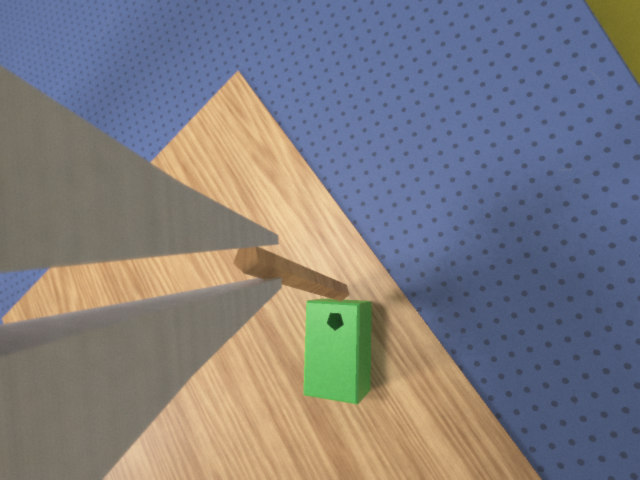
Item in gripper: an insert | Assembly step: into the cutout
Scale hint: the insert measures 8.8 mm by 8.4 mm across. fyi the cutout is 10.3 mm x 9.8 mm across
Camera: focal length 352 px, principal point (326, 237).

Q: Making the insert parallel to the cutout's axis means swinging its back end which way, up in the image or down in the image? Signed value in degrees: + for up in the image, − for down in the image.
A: -8

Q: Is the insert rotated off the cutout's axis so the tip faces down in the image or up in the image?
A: Down

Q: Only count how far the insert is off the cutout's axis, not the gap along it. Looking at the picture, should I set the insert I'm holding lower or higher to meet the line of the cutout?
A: lower

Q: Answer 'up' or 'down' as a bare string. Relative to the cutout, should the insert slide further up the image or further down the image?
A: down

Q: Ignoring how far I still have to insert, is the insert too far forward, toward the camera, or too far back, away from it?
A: It's too far forward.

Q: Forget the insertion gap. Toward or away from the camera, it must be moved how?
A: Away from the camera

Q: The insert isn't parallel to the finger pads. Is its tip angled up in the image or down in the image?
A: Down
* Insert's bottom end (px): (341, 292)
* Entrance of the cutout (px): (335, 321)
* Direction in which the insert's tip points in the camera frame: [0.37, 0.26, 0.89]
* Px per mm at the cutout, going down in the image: 1.9
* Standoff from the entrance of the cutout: 17.5 mm
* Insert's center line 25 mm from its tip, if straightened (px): (322, 293)
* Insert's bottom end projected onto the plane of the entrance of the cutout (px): (352, 291)
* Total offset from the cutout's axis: 19.3 mm
